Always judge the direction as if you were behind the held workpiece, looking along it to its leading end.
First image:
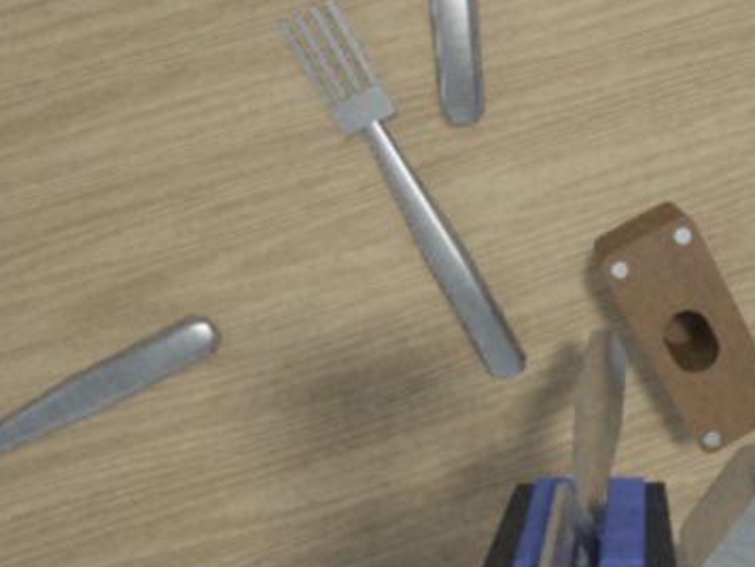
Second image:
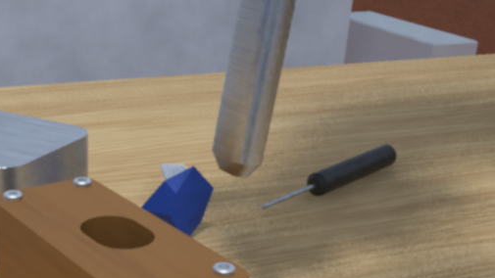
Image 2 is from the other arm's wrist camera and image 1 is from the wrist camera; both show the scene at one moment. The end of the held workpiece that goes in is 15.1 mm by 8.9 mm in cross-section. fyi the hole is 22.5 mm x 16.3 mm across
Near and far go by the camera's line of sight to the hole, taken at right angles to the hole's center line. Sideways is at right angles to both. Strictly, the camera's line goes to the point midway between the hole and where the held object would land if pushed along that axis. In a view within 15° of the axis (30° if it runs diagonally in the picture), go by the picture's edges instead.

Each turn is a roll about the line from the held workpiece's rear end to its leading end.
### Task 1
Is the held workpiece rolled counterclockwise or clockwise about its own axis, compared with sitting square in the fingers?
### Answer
Counterclockwise
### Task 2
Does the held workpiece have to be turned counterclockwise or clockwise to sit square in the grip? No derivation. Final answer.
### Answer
Clockwise
